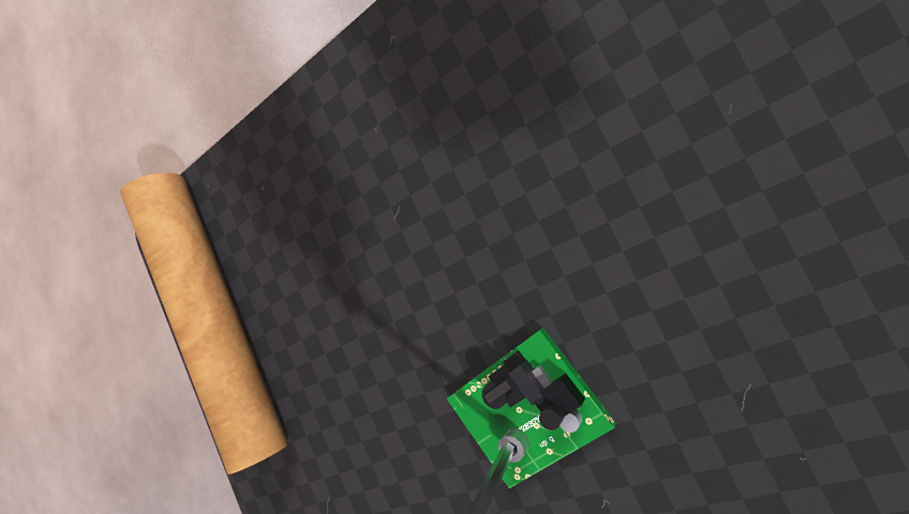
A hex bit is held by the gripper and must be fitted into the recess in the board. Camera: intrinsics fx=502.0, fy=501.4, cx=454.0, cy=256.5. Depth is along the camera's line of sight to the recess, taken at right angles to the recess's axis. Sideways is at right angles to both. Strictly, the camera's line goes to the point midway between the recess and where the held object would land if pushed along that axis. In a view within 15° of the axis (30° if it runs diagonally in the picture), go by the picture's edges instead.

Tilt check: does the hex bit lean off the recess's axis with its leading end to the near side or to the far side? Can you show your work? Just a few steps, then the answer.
Leading end at [508, 447]
20 mm back along its center line: [486, 493]
If it were straight, that would be at [480, 483]
The difference has a component of 2.8 px to the far side
At about 3.25 px/mm, that's 2.8 / 3.25 = 0.9 mm
Its tail end leans asin(0.9 / 20) = 3° that way, so its leading end points to the near side
So: Near side
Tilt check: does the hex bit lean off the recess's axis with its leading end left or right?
Left
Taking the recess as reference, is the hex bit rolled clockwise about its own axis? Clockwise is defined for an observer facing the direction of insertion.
Yes
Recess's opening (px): [510, 449]
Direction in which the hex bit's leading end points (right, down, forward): [0.38, -0.22, 0.90]
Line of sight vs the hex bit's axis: 37°
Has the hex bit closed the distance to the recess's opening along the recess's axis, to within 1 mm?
Yes
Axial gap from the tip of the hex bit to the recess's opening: 0.4 mm
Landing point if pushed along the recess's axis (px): [509, 447]
